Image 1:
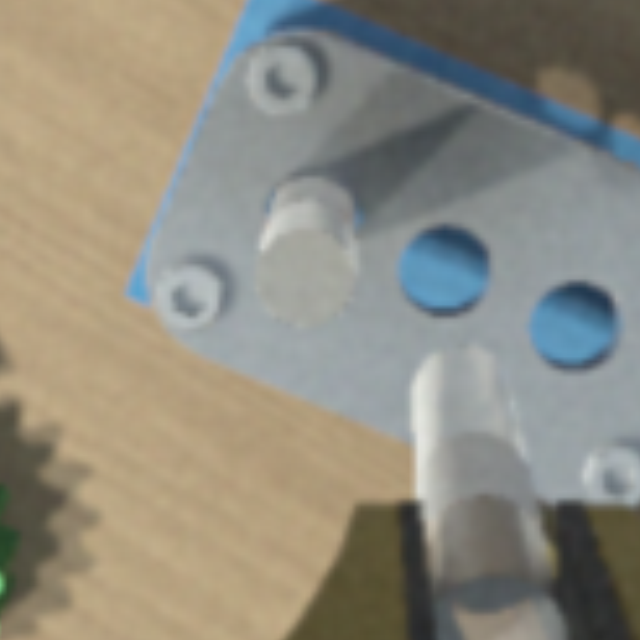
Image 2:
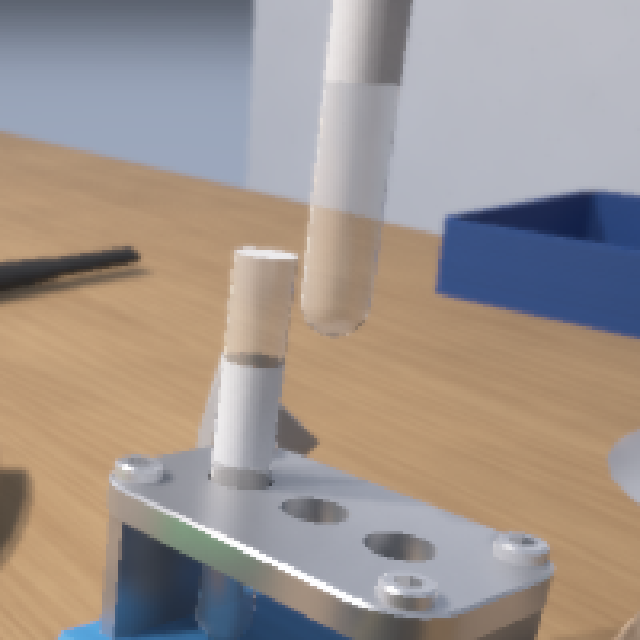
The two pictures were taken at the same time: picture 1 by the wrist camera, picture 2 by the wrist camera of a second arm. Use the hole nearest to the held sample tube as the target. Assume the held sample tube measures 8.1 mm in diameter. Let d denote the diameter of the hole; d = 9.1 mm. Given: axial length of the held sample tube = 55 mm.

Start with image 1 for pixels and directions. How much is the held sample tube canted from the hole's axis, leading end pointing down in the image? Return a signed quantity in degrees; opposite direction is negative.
-1
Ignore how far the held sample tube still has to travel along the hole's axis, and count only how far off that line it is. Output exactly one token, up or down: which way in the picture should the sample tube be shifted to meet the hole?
up
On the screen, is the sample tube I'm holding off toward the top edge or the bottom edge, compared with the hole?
bottom
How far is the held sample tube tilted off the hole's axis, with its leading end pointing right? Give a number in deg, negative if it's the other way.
1
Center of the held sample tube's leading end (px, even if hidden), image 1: (460, 381)
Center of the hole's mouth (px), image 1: (445, 271)
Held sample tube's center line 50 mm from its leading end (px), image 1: (490, 604)
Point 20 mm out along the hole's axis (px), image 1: (455, 316)
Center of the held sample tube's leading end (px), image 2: (331, 335)
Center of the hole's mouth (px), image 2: (315, 510)
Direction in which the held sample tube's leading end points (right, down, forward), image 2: [-0.06, 0.92, 0.40]
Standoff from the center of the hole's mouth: 24 mm
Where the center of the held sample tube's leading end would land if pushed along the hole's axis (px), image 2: (305, 521)
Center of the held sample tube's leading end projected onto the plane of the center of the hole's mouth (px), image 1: (448, 320)
